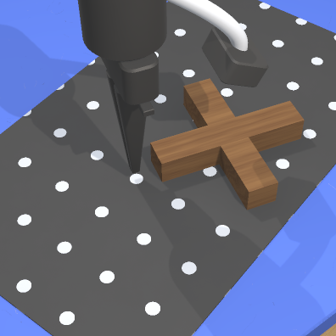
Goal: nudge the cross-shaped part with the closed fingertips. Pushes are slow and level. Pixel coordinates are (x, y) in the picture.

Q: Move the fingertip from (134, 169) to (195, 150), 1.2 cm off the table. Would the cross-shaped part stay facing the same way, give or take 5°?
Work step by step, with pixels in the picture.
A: In the picture, it goes mostly right.
The center of mass is at (227, 140).
The push's line passes through the center of mass.
Pushing right, through the center of mass, slides it with almost no turn.
Answer: Yes
